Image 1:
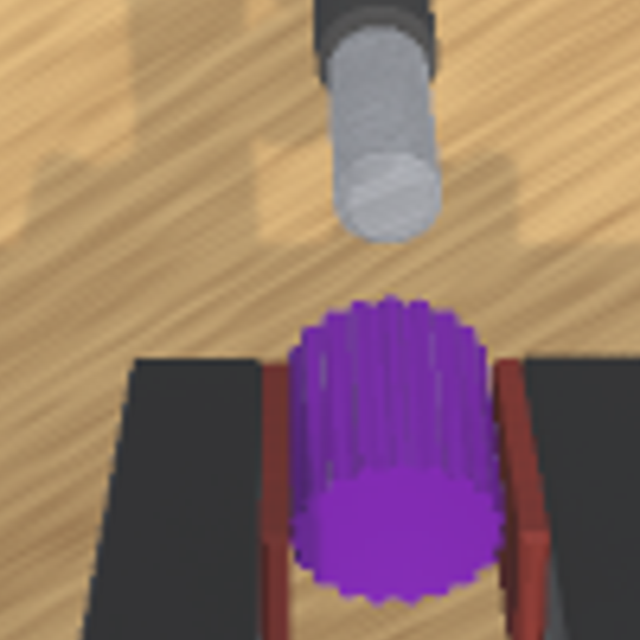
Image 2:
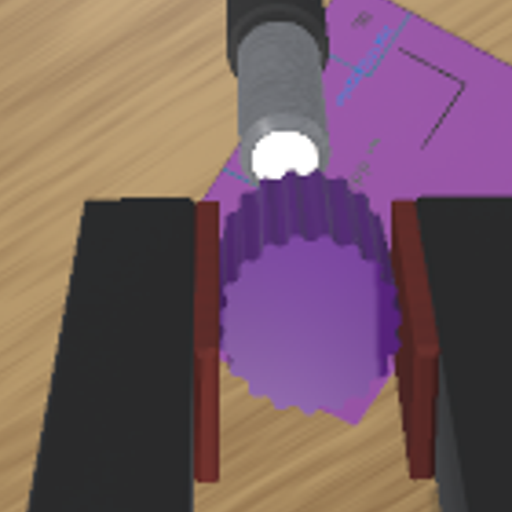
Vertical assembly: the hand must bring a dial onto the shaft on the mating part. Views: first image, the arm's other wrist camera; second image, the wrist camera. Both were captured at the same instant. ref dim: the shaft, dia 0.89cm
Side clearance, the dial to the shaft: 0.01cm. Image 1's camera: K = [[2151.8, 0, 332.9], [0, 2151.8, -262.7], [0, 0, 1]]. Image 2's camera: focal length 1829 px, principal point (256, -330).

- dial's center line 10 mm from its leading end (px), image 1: (394, 479)
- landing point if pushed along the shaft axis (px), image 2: (294, 146)
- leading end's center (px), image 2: (302, 250)
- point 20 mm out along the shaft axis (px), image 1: (401, 369)
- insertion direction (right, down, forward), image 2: [-0.02, -0.26, 0.97]
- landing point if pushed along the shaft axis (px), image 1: (377, 223)
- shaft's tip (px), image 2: (285, 160)
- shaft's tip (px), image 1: (388, 207)

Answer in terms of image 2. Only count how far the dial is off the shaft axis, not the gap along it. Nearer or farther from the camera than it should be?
nearer

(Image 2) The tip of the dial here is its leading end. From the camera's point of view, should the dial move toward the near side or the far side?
Toward the far side.

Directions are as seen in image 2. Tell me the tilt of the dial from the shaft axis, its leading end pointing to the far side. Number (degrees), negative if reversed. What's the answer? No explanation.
+10

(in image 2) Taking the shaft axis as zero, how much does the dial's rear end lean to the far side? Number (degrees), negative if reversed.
-10

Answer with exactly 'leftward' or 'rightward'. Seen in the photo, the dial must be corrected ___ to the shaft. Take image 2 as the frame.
leftward

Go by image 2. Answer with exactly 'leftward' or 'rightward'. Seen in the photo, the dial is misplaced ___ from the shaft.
rightward
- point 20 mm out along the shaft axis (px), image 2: (293, 281)
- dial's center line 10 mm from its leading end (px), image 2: (307, 299)
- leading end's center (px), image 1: (387, 366)
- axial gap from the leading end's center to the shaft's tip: 17.7 mm

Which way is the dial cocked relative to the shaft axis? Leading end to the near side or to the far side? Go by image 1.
near side

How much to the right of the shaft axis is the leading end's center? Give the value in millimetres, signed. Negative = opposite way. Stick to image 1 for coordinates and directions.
-1.0
